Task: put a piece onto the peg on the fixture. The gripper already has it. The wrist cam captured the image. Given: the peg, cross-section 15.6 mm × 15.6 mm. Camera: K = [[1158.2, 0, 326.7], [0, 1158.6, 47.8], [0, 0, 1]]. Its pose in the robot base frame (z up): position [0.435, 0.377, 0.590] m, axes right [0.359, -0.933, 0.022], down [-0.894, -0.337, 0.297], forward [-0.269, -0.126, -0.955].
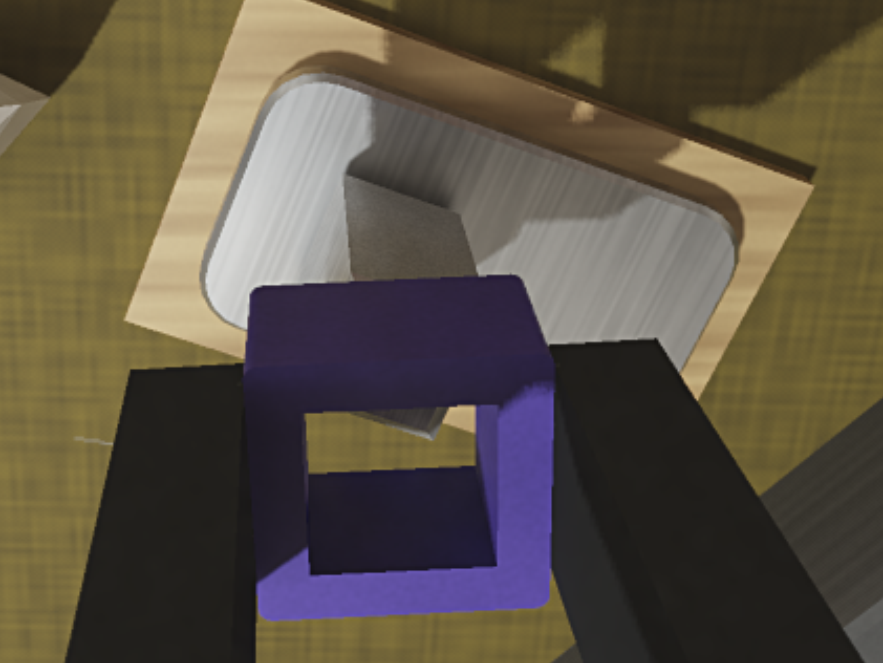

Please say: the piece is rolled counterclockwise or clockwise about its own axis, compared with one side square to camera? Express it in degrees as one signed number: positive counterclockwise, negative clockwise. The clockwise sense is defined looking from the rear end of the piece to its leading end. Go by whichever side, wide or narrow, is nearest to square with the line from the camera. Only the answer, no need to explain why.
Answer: -5

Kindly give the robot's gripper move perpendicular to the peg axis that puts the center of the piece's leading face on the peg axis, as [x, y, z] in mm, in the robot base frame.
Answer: [-0.9, -1.5, 0.0]

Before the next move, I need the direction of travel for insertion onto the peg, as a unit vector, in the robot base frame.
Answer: [0.00, 0.00, -1.00]

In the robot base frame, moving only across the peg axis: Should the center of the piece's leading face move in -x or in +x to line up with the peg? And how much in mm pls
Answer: -x, 0.9 mm

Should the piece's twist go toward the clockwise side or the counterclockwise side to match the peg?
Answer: clockwise

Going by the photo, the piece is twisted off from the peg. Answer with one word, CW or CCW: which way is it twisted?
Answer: CCW

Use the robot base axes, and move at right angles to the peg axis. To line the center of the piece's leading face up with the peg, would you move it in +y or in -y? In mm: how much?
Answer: -y, 1.5 mm

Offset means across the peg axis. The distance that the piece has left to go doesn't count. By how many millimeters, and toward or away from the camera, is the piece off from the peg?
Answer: 1.5 mm toward the camera.

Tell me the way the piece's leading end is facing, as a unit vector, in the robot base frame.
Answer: [0.00, 0.00, -1.00]

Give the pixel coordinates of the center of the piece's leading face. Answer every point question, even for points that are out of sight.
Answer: x=389, y=397

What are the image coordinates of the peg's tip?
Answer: x=394, y=369

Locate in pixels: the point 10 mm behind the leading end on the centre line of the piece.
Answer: x=398, y=464

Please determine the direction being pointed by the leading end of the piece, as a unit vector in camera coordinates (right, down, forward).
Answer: [-0.02, -0.30, 0.95]

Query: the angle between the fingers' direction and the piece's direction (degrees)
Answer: 3°

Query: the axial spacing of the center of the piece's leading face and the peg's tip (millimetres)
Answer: 7.0 mm

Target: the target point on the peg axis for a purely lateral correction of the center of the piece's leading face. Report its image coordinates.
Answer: x=400, y=409

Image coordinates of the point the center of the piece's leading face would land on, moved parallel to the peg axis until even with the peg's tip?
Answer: x=384, y=357
